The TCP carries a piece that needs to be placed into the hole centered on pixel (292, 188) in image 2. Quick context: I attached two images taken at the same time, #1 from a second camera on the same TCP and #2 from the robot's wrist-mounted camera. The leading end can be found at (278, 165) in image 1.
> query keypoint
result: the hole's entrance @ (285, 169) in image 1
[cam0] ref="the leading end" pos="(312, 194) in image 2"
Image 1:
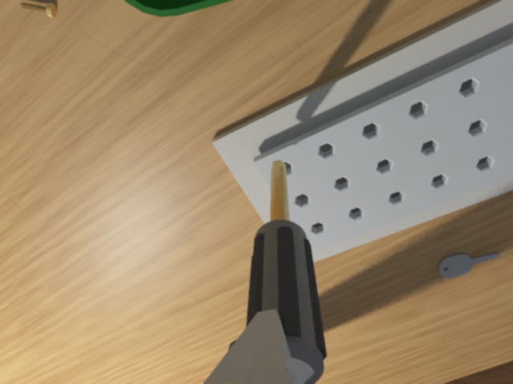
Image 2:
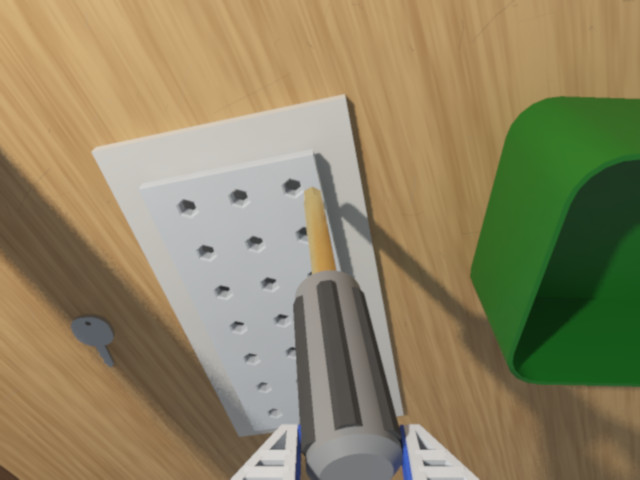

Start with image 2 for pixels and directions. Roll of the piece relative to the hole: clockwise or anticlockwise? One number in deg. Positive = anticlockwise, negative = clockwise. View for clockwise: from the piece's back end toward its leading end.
-12

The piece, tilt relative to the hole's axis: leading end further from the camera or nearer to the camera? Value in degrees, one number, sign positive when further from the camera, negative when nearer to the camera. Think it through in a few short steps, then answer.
Leading end at (312, 194)
50 mm back along its center line: (320, 249)
If it were straight, that would be at (310, 251)
The difference has a component of 2.2 px nearer to the camera
At about 1.98 px/mm, that's 2.2 / 1.98 = 1.1 mm
Its back end leans asin(1.1 / 50) = 1° that way, so its leading end points further from the camera
So: 1

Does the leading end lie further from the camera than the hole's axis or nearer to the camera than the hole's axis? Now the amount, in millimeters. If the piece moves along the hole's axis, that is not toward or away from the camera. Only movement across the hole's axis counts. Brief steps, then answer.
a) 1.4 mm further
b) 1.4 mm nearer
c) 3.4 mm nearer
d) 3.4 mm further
Image 2: leading end at (312, 194), hole at (292, 188)
Image 1: leading end at (278, 165), hole at (285, 169)
Let g be the gap along the axis, d the offset away from image 2's camera, and s the offset to the right in image 2
s ≈ 10.1 mm
In image 2 it looks 1.9 mm out along the axis: 0.46 g + 0.89 d - 0.04 s = 1.9
In image 1 it looks -2.6 mm out along the axis: 0.51 g - 0.04 d - 0.86 s = -2.6
Solving: g = 11.7 mm, d = -3.4 mm
So: c

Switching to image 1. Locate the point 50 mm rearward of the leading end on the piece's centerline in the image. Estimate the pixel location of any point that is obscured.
(279, 206)

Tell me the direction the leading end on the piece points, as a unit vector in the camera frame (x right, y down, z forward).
[0.04, -0.49, 0.87]

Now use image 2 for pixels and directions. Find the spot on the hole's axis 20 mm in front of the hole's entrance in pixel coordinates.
(290, 207)

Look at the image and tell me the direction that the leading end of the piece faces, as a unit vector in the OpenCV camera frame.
[-0.09, -0.54, 0.84]

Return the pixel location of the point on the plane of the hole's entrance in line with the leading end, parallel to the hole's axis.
(312, 183)

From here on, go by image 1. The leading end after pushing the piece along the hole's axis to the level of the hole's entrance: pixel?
(277, 157)
